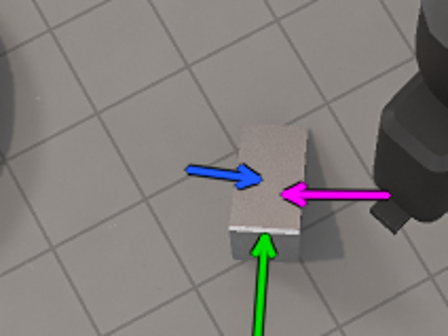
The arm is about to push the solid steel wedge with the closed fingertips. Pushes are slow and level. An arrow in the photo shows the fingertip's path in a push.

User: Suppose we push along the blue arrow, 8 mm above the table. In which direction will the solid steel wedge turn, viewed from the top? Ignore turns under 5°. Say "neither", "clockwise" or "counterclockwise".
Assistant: clockwise
